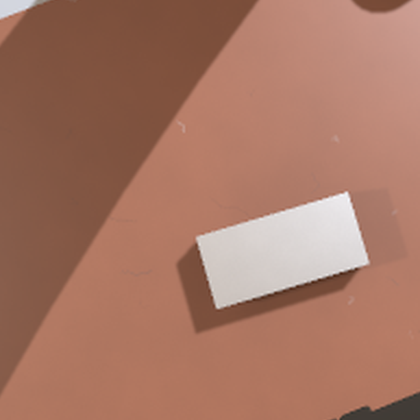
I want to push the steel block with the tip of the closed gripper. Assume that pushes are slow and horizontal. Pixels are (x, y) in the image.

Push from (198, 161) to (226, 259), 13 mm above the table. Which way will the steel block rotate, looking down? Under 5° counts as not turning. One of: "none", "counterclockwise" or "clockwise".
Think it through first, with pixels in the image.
In the image, it goes mostly down.
The center of mass is at (282, 249).
The push's line passes left of the center of mass.
Pushing down, left of the center of mass, turns it counterclockwise.
Answer: counterclockwise
